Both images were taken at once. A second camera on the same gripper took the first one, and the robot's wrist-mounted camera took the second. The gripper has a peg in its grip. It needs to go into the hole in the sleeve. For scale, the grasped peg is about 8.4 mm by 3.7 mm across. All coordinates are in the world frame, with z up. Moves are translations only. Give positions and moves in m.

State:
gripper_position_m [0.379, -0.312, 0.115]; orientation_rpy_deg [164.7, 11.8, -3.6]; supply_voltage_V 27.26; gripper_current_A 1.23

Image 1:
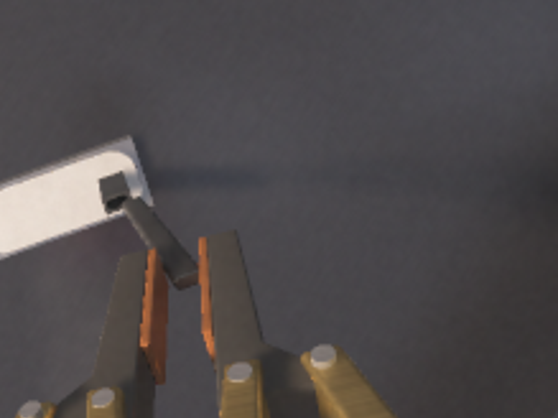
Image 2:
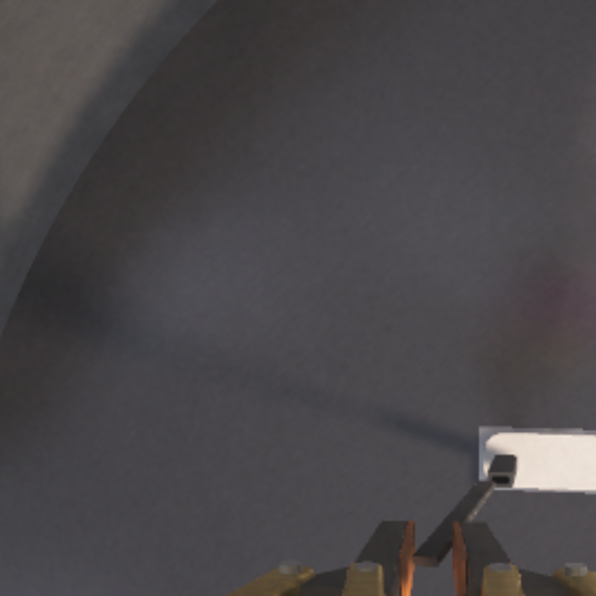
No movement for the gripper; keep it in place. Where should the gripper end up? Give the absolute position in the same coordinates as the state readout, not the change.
[0.379, -0.312, 0.115]
